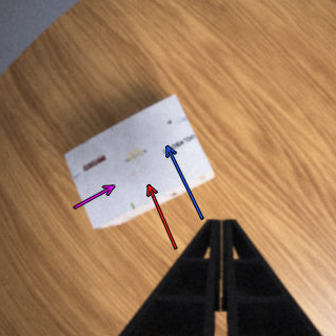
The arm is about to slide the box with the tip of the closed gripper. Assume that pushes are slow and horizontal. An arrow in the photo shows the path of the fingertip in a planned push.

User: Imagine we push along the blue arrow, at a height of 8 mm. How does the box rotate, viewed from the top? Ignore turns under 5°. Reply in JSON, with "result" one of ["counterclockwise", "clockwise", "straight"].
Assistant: {"result": "counterclockwise"}
